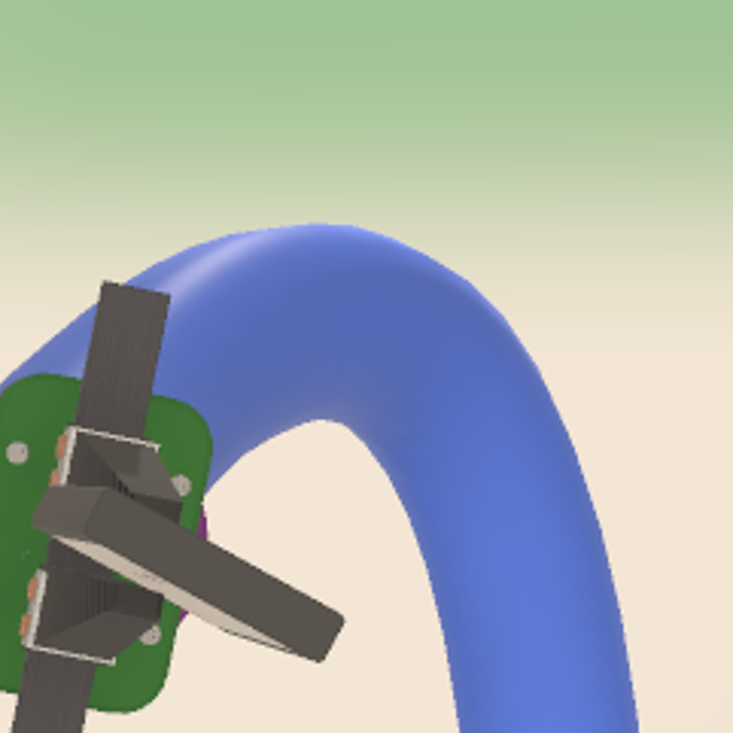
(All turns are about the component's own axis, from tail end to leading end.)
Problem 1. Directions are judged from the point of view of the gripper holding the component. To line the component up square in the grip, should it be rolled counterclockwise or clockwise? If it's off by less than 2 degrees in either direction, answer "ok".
clockwise
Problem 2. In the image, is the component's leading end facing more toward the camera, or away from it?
toward
